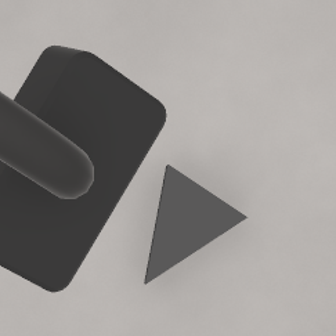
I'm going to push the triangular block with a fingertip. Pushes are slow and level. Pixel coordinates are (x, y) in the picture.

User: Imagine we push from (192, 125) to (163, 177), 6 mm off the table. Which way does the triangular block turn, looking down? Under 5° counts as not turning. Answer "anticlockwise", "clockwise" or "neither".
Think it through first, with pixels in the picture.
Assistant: In the picture, it goes mostly down.
The center of mass is at (185, 222).
The push's line passes left of the center of mass.
Pushing down, left of the center of mass, turns it counterclockwise.
Answer: anticlockwise
